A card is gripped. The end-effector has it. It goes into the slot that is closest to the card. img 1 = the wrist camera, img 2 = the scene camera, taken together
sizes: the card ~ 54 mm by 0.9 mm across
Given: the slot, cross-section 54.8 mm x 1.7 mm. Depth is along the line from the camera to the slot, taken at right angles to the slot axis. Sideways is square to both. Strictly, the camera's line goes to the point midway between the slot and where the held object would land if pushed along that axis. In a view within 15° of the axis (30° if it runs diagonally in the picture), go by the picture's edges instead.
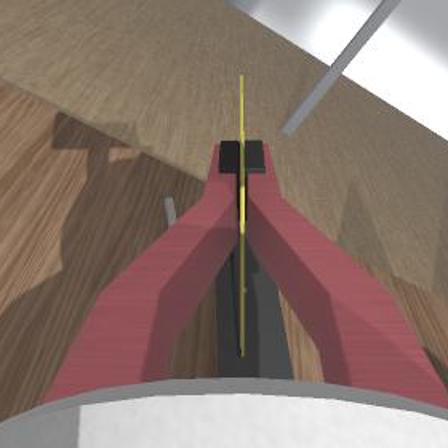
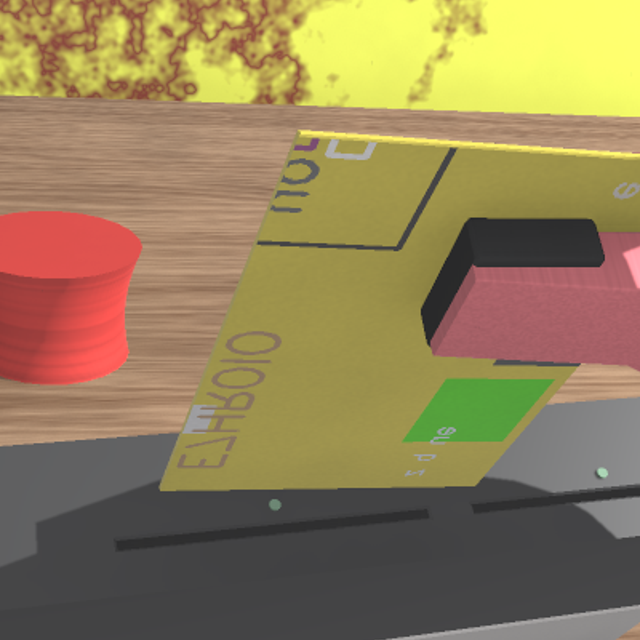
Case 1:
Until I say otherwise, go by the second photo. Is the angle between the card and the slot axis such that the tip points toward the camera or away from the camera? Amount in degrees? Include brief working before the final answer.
Tip at (322, 486)
50 mm back along its center line: (425, 324)
If it were straight, that would be at (422, 326)
The difference has a component of 3.0 px away from the camera
At about 6.02 px/mm, that's 3.0 / 6.02 = 0.5 mm
Its tail end leans asin(0.5 / 50) = 1° that way, so its tip points toward the camera
Answer: Toward, 1°

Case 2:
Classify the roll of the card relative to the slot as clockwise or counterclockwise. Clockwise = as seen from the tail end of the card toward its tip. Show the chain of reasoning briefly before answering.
Across its tip, its midline runs from (168, 488) to (466, 484)
Matched to the slot, that would run from (169, 500) to (463, 473)
So it's rolled about 4° clockwise
Answer: Clockwise

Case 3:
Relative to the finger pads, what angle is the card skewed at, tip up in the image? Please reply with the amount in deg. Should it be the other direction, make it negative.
-1

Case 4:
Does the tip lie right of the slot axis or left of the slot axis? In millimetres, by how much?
Right, 2.6 mm

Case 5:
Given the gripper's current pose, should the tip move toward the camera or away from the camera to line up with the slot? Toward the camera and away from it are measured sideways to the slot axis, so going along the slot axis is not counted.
Toward

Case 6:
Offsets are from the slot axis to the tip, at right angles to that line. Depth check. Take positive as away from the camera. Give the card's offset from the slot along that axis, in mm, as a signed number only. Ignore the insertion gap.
+5.7
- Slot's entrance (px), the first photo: (235, 291)
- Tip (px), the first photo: (241, 289)
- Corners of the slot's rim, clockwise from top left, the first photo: (229, 243), (232, 243), (242, 353), (237, 353)
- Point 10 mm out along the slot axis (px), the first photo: (234, 277)
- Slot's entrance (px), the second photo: (279, 527)
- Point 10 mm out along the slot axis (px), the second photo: (294, 503)
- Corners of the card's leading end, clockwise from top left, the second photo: (167, 486), (466, 482), (467, 486), (168, 491)
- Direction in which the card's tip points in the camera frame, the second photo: [-0.26, 0.49, 0.83]
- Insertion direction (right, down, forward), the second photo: [-0.25, 0.48, 0.84]
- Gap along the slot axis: 9.5 mm
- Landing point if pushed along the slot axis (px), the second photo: (307, 510)
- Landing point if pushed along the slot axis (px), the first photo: (241, 302)
